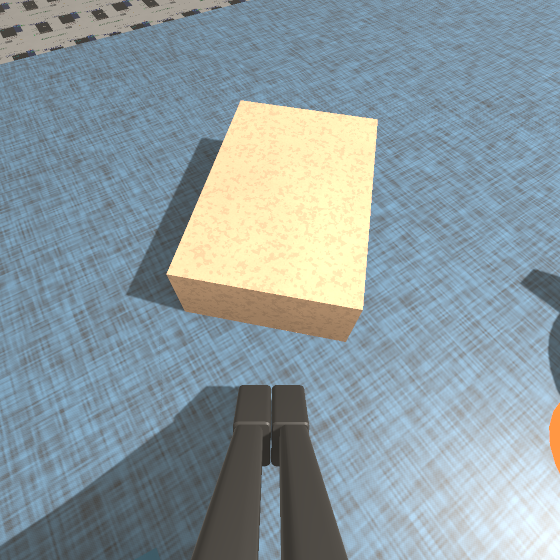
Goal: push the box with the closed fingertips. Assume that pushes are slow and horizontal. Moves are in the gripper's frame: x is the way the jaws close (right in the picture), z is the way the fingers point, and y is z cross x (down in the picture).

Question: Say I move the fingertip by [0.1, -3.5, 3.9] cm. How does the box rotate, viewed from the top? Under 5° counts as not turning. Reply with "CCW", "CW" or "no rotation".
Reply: no rotation

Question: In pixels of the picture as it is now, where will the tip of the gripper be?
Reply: [274, 277]
